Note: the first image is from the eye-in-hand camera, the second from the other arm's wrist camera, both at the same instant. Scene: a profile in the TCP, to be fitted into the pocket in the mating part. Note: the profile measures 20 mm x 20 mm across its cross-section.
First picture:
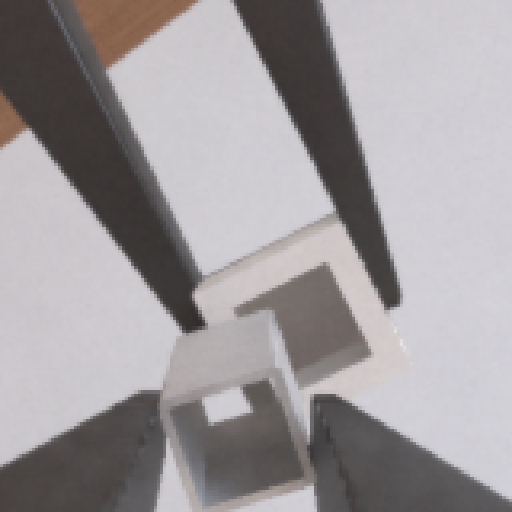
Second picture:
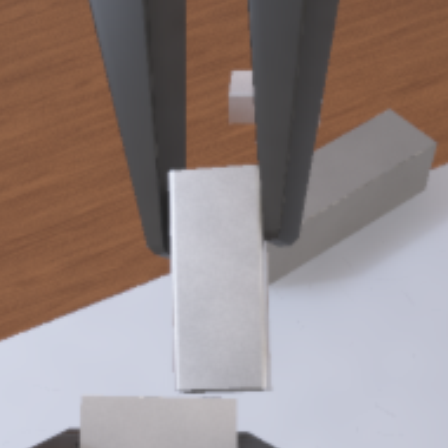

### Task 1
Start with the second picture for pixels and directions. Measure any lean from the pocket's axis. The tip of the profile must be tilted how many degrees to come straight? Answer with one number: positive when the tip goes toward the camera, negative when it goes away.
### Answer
-2°

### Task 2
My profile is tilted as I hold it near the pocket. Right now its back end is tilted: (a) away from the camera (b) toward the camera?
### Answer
a

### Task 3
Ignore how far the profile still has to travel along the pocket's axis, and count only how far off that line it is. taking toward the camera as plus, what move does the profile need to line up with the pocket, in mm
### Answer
+2 mm

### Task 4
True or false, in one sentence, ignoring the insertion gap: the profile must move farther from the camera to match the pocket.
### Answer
False, it must not move farther from the camera.

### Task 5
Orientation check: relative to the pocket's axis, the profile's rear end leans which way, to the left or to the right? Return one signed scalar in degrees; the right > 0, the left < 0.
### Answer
-3

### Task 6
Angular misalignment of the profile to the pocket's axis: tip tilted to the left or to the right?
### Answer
right

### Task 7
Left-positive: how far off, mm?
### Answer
-14 mm

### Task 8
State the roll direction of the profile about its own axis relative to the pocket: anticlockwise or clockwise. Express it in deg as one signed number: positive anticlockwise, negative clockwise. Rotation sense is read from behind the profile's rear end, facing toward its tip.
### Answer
-9

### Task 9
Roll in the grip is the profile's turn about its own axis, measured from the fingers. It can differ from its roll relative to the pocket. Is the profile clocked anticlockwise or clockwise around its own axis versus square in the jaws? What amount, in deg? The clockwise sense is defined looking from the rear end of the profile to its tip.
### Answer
19° anticlockwise
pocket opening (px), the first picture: (302, 331)
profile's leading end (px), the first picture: (238, 371)
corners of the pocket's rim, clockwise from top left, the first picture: (232, 308), (326, 261), (374, 355), (279, 400)
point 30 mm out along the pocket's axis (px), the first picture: (301, 364)
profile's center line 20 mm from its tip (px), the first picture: (237, 397)
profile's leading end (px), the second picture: (224, 390)
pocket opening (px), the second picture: (159, 396)
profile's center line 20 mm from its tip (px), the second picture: (221, 301)
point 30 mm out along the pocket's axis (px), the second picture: (161, 261)
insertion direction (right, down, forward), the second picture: [-0.02, 1.00, -0.04]
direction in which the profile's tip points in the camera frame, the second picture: [0.02, 1.00, -0.09]
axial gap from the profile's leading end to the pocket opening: 2 mm
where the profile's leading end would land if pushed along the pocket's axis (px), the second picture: (224, 398)
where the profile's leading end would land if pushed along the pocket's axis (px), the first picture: (238, 369)

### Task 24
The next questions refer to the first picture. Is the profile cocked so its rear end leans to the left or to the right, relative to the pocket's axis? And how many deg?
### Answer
3° right

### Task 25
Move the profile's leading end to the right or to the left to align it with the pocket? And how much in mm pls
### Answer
12 mm right
